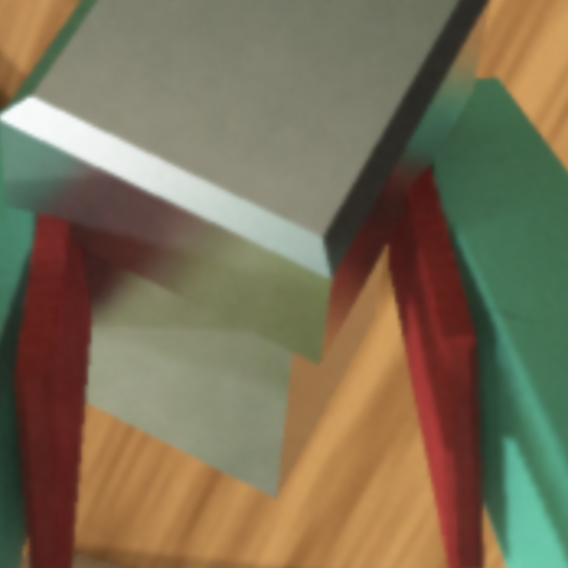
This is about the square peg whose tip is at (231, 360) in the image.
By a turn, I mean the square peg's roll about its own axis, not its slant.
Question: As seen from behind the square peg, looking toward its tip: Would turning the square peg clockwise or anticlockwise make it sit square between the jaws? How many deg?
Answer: Anticlockwise, 31°
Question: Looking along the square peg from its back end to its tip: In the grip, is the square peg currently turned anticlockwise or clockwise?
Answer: Clockwise
